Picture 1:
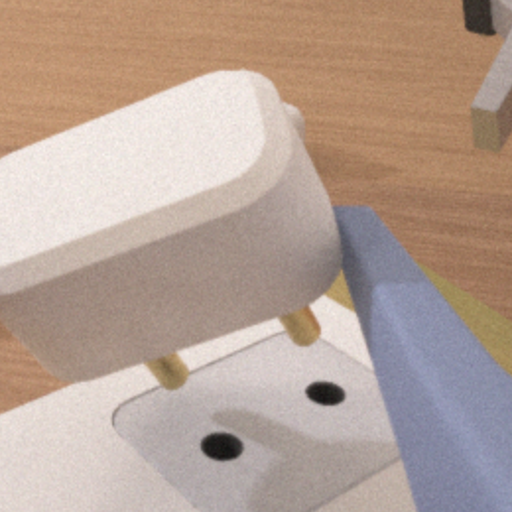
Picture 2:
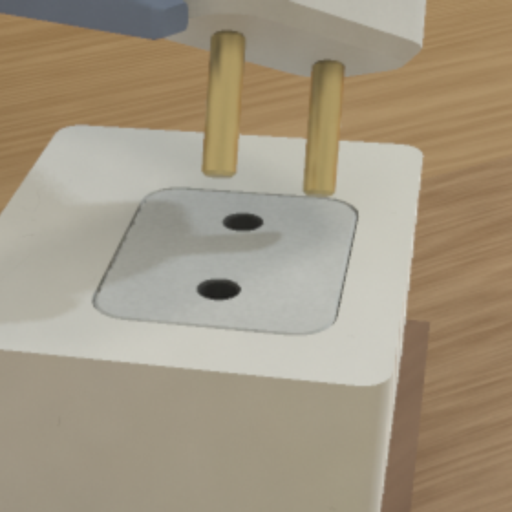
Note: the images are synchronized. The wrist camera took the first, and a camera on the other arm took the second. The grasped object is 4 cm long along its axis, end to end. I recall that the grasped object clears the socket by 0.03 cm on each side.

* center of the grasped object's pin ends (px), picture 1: (240, 356)
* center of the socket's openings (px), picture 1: (275, 418)
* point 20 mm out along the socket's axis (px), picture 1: (282, 289)
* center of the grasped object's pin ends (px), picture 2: (270, 186)
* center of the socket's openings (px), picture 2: (231, 254)
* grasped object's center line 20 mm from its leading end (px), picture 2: (282, 28)
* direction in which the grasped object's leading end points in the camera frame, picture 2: [-0.07, 1.00, 0.06]
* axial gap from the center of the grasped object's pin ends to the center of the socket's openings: 8.7 mm
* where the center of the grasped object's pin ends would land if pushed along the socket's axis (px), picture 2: (267, 246)
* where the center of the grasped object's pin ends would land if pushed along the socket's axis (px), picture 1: (238, 410)

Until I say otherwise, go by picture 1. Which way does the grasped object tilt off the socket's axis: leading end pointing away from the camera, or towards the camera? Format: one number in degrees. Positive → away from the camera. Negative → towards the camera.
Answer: 25

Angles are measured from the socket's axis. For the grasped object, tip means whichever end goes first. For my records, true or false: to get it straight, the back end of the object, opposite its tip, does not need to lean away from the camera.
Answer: False

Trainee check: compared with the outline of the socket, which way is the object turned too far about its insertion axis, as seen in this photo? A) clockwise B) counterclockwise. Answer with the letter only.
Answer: A

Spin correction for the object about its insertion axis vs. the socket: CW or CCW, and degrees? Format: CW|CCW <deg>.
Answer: CCW 36

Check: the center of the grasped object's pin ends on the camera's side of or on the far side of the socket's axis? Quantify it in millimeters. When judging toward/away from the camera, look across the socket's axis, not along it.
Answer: far side, 1.2 mm

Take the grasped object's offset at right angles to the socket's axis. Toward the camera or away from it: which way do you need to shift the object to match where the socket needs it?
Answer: Toward

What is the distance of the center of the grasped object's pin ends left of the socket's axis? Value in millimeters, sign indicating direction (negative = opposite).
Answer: 5.2

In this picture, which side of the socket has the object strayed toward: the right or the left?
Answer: It has strayed toward the left.

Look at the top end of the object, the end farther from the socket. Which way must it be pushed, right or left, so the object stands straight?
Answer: Right

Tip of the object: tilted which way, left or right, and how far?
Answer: 22° to the right
